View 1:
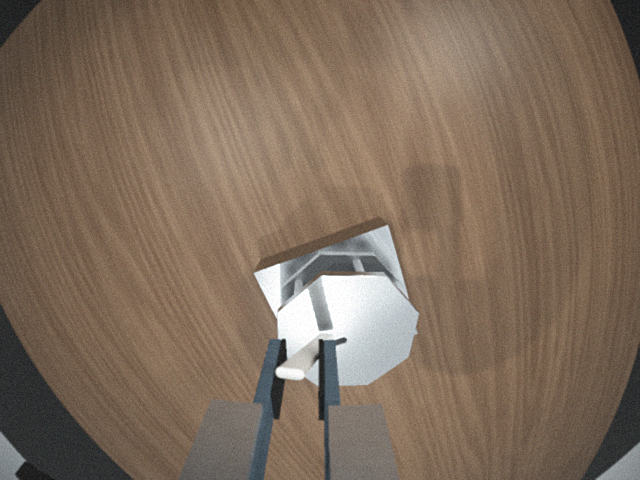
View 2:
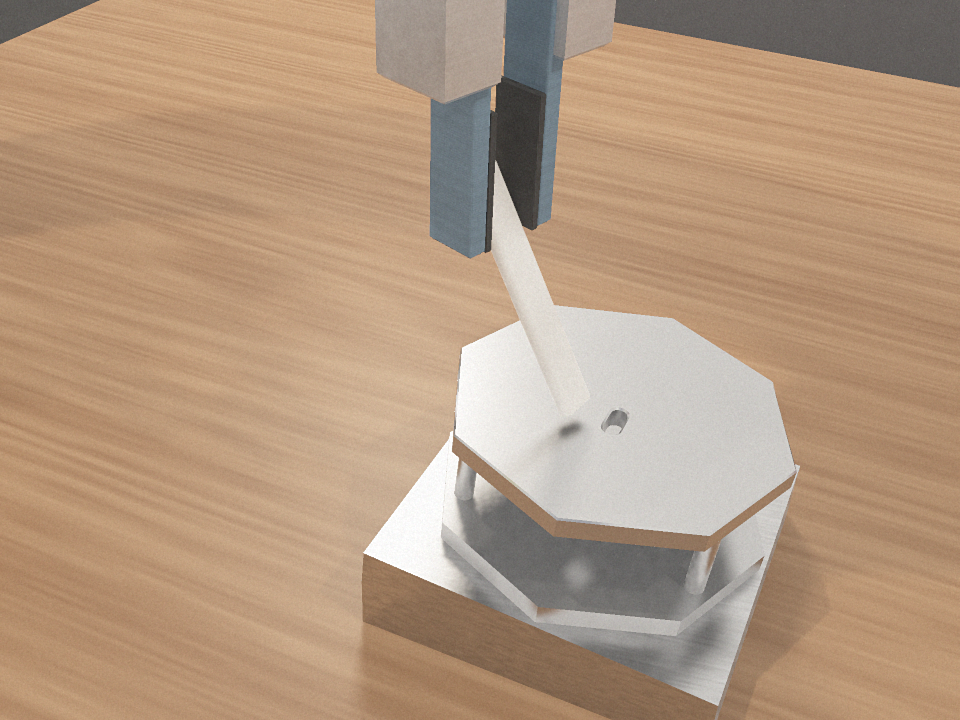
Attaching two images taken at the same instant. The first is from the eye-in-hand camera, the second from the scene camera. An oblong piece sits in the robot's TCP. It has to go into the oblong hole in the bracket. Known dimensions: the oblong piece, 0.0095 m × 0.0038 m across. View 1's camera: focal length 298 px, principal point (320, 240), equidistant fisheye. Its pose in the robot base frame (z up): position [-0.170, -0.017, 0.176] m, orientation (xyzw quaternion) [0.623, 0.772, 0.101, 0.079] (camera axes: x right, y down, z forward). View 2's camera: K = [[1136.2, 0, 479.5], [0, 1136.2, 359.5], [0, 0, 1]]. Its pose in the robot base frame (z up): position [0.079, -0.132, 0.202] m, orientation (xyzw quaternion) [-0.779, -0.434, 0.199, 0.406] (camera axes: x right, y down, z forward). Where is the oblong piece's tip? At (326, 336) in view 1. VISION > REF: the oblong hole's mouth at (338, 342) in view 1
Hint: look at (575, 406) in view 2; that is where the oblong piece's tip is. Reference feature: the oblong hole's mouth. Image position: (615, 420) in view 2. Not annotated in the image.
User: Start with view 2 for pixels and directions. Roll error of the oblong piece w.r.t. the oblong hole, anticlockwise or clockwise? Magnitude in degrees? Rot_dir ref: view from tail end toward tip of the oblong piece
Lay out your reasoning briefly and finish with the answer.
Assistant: Across its tip, its midline runs from (562, 417) to (587, 395)
Matched to the oblong hole, that would run from (568, 418) to (582, 395)
So it's rolled about 20° clockwise
So: 20° clockwise
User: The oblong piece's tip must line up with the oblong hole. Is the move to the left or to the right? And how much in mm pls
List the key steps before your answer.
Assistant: Tip at (575, 406), oblong hole at (615, 420)
Gap along the axis ≈ 3.5 mm
Pushed straight in, it lands at (573, 417)
Its miss has a component of 42.2 px to the left
Scale that way ≈ 4.23 px/mm
Offset = 42.2 / 4.23 = 10.0 mm
So: 10.0 mm right
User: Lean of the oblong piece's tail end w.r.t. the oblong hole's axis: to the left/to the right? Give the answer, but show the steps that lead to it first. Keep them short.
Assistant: Tip at (575, 406)
50 mm back along its center line: (498, 219)
If it were straight, that would be at (613, 224)
The difference has a component of 115.2 px to the left
At about 4.68 px/mm, that's 115.2 / 4.68 = 24.6 mm
Its tail end leans asin(24.6 / 50) = 29° that way, so its tip points to the right
So: left
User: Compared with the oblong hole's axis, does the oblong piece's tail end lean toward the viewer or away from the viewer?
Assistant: away
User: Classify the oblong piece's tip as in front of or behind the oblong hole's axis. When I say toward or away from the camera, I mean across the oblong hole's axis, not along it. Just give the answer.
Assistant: in front
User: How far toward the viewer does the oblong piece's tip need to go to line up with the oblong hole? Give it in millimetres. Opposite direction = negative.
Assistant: -2.3
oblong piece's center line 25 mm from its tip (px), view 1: (318, 344)
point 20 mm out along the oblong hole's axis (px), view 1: (341, 365)
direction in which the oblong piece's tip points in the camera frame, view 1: [0.18, 0.15, 0.97]
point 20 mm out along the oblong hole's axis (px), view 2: (631, 354)
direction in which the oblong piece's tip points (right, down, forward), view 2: [0.37, 0.83, 0.42]
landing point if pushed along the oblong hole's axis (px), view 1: (326, 332)
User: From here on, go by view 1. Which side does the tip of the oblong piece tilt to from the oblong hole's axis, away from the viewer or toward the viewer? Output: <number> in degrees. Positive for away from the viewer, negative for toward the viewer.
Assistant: 29
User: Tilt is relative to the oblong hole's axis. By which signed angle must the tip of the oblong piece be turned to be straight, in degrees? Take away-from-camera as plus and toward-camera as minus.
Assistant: -29°
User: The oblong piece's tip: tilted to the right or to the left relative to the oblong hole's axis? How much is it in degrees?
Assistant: 9° right
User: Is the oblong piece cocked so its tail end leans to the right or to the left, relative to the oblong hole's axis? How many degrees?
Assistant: 9° left
